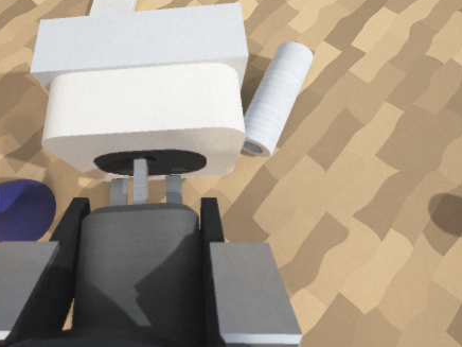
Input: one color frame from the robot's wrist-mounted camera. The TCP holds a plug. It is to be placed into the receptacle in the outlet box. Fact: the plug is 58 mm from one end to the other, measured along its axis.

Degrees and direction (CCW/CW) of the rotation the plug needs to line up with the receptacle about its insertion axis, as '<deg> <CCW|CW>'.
3.6 CCW

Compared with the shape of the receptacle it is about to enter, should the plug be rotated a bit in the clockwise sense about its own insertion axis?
No

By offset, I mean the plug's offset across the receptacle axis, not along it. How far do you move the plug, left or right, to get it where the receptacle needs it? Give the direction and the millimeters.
3.1 mm right

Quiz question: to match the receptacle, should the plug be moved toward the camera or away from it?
Away from it

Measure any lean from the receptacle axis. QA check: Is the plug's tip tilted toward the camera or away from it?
The tip is tilted 6.8° away from the camera.

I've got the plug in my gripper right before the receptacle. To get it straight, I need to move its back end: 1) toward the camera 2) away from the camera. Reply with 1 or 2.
2

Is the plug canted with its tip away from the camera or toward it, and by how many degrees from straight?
Tip away from the camera, 6.8°
